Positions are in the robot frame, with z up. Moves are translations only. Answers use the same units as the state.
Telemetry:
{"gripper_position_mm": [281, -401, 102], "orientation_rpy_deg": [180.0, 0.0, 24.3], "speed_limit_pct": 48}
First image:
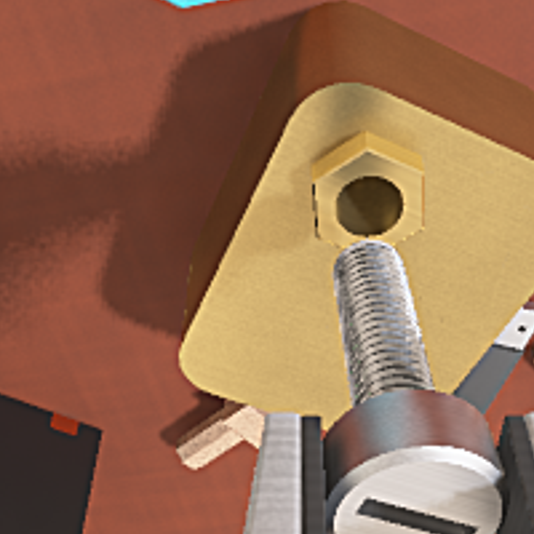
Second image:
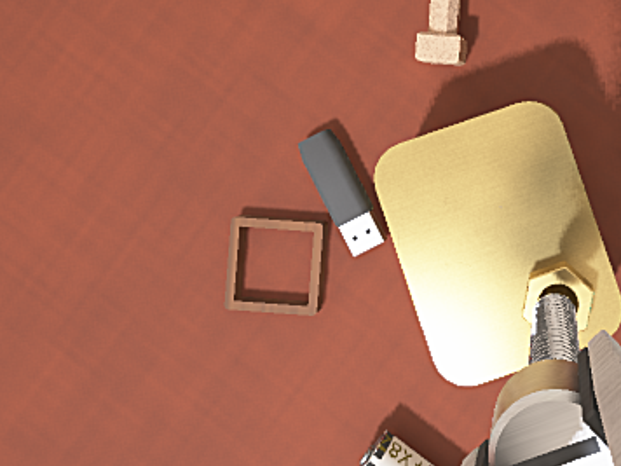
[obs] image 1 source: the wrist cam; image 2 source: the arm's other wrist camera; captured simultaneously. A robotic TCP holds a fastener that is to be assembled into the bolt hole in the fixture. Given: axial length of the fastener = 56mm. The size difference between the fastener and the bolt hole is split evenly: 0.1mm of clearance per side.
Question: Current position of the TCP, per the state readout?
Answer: [281, -401, 102]

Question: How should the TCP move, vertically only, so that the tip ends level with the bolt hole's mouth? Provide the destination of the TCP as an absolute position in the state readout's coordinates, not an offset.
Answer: [281, -401, 87]

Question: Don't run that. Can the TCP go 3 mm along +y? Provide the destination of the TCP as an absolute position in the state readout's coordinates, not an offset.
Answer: [281, -398, 102]
